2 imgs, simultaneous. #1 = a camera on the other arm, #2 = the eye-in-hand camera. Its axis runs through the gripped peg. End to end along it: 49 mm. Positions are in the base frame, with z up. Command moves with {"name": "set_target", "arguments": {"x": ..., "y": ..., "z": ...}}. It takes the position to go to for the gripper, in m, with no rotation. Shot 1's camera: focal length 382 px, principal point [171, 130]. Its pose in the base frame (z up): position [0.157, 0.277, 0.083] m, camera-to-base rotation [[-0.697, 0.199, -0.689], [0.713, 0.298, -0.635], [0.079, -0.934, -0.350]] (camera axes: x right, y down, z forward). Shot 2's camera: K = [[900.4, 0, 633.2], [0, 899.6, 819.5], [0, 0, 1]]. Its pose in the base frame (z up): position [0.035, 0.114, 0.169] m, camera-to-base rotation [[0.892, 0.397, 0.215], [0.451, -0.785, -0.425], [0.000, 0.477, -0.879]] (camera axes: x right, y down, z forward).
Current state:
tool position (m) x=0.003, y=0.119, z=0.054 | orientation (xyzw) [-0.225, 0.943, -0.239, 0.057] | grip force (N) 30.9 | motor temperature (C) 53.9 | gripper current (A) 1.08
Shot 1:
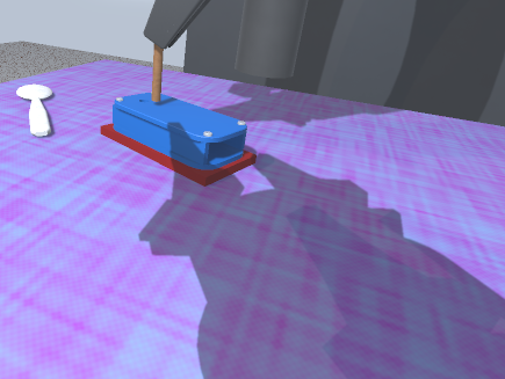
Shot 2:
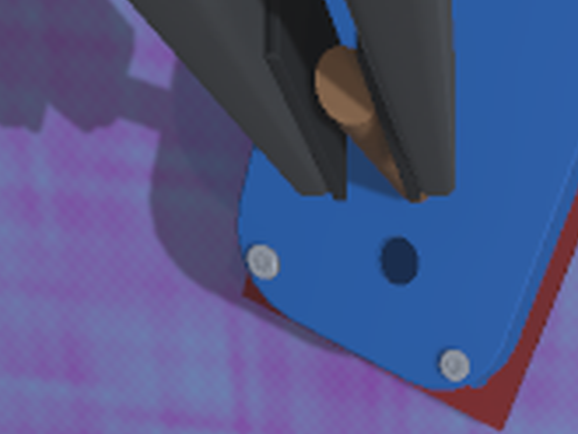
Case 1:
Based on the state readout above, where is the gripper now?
x=0.003, y=0.119, z=0.054
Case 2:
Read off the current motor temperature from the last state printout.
53.9 C
